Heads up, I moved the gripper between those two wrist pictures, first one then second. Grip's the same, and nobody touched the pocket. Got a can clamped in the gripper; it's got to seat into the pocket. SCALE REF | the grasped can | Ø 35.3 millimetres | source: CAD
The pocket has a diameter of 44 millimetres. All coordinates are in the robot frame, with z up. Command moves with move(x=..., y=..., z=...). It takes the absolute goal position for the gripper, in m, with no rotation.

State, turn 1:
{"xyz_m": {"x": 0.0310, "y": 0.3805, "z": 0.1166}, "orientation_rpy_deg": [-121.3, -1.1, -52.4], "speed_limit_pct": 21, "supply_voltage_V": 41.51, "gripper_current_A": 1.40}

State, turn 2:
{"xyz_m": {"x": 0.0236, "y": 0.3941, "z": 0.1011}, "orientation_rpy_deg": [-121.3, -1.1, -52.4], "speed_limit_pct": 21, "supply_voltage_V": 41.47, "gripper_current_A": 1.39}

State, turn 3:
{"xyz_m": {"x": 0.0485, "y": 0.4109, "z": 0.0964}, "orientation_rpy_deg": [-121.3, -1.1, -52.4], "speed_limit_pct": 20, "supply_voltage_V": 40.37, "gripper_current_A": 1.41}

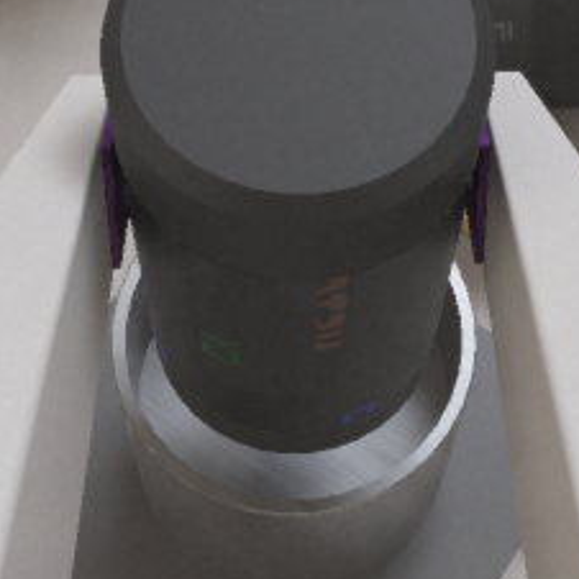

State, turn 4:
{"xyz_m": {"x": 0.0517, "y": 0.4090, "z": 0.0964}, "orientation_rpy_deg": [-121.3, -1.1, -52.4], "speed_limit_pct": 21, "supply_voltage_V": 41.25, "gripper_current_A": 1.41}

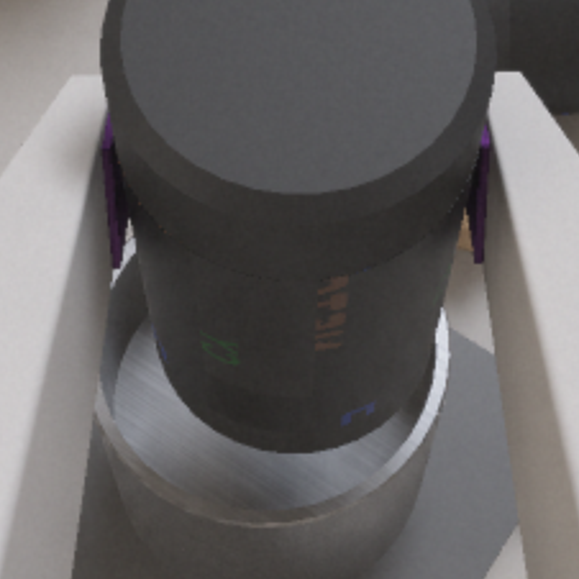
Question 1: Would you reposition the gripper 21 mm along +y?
move(x=0.0517, y=0.4300, z=0.0964)
